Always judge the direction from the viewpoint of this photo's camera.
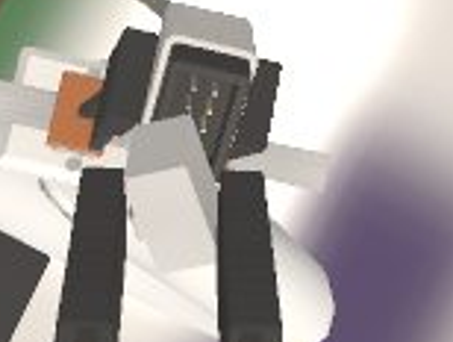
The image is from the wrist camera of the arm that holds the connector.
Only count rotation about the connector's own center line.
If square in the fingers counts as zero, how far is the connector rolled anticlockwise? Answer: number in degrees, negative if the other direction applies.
18
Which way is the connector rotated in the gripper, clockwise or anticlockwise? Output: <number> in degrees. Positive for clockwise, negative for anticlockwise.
-18
